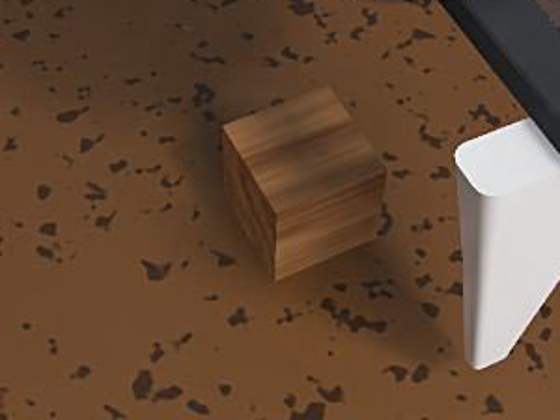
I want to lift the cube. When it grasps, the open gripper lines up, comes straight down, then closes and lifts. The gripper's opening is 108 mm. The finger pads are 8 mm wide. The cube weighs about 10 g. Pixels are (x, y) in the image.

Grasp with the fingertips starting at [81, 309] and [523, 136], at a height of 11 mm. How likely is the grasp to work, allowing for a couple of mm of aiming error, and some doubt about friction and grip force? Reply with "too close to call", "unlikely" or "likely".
likely
